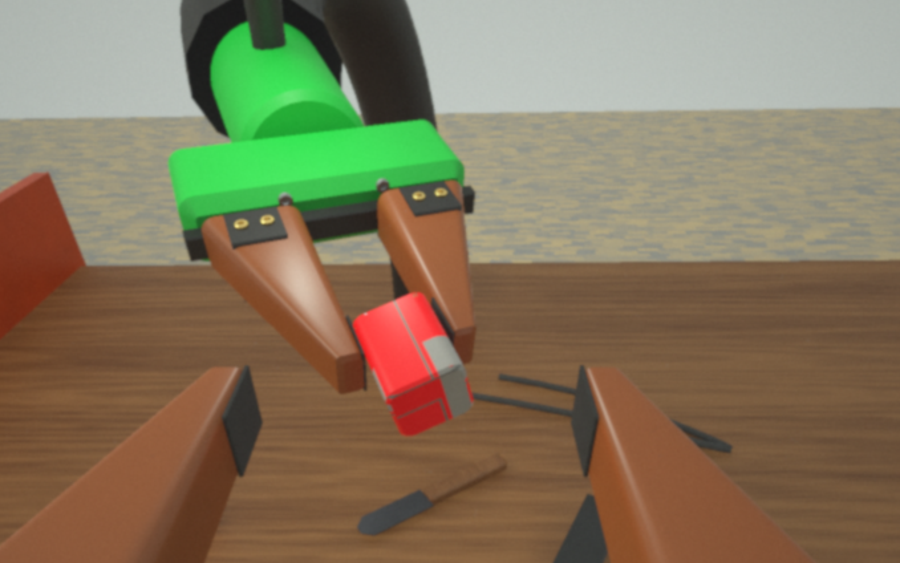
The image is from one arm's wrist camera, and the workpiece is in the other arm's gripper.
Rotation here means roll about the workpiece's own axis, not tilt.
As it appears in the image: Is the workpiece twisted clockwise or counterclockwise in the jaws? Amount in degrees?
16 degrees counterclockwise
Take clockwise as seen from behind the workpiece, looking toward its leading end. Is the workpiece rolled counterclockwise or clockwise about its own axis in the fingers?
clockwise
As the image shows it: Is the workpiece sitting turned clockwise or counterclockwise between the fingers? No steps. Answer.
counterclockwise
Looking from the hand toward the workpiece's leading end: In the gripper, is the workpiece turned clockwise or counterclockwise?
clockwise
